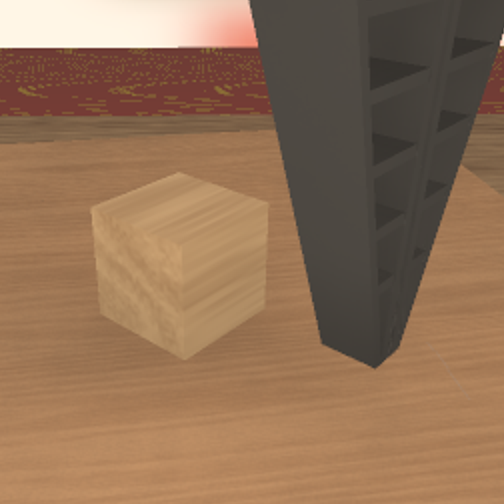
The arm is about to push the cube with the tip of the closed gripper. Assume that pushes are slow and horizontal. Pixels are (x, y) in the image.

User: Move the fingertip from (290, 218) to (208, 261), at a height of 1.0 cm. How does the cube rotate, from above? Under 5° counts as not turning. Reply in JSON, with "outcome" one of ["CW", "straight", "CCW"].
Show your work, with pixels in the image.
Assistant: In the image, it goes mostly left.
The center of mass is at (181, 260). Projected to the push's height, it's at (182, 275).
The push's line passes through the center of mass.
Pushing left, through the center of mass, slides it with almost no turn.
Answer: {"outcome": "straight"}
